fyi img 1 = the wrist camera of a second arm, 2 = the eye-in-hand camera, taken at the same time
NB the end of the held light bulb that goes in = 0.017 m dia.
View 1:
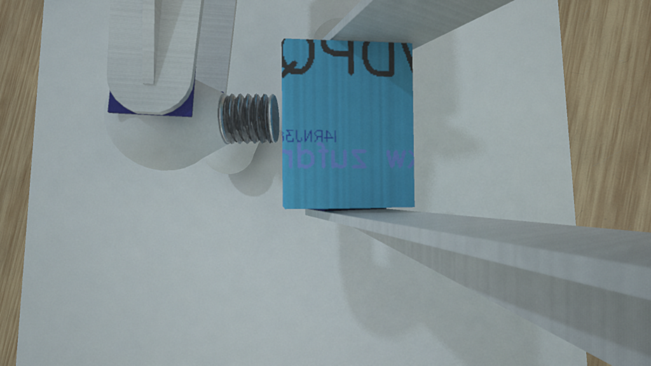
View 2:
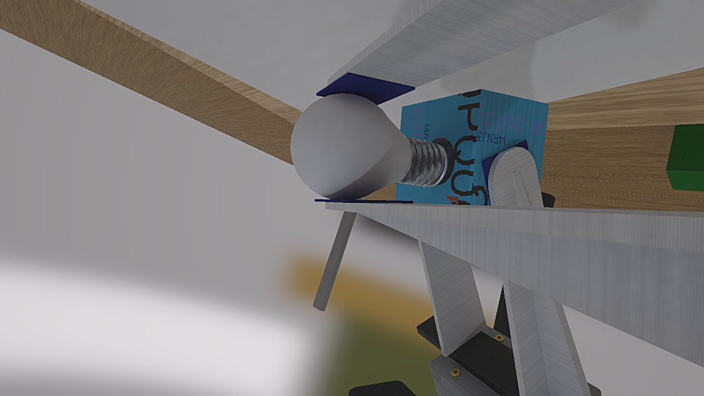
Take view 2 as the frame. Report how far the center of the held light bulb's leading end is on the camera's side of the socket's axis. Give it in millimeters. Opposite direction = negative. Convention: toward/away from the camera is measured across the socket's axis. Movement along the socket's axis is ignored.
1

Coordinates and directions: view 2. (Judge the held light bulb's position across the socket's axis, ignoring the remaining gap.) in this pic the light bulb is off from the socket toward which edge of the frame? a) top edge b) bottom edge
b

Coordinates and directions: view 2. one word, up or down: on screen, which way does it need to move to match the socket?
up

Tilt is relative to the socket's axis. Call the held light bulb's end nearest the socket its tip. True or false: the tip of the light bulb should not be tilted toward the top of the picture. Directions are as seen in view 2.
False

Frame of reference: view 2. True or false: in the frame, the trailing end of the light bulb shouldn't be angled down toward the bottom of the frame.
False
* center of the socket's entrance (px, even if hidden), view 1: (285, 123)
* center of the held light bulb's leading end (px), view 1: (275, 118)
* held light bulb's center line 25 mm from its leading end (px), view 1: (202, 119)
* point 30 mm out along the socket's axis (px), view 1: (196, 122)
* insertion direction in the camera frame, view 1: [0.99, -0.01, 0.10]
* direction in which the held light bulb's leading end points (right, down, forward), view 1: [1.00, -0.01, 0.00]
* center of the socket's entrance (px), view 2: (438, 161)
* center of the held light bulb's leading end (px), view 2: (433, 166)
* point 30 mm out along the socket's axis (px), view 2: (370, 155)
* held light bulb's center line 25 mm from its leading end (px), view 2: (377, 154)
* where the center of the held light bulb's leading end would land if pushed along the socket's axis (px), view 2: (440, 166)
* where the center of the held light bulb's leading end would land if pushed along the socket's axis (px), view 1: (285, 118)

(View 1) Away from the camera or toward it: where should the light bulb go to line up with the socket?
Away from it

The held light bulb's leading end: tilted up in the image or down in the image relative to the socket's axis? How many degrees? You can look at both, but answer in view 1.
1° up

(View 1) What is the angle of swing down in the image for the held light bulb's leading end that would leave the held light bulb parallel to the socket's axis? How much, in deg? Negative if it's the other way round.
1
